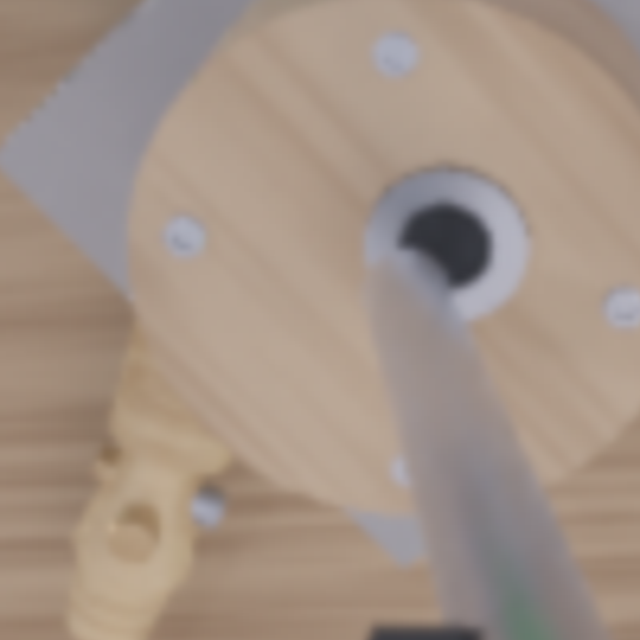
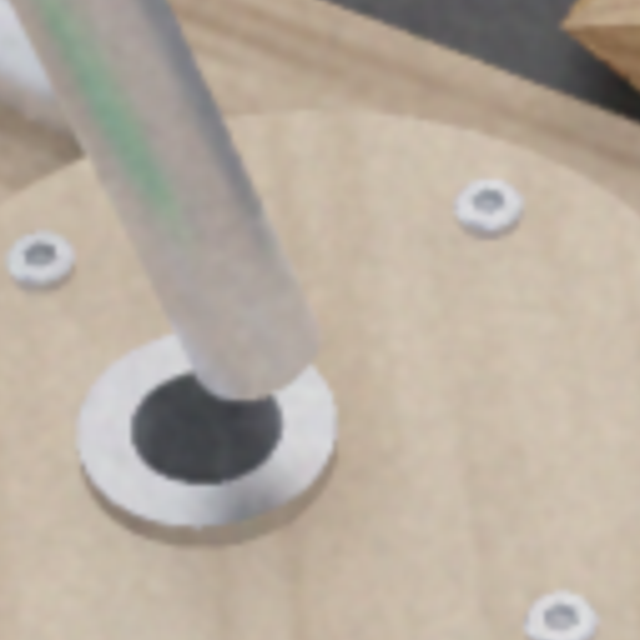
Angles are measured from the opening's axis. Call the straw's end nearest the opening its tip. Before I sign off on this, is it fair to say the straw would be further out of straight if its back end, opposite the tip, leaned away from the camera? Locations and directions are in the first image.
No

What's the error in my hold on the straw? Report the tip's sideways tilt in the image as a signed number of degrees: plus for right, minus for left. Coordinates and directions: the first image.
-7°

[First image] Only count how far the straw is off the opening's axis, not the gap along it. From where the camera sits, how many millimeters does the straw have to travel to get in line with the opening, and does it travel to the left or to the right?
4 mm, to the right

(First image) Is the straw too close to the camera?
No.

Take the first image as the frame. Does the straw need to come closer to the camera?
Yes.

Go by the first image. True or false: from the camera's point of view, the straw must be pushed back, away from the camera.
False
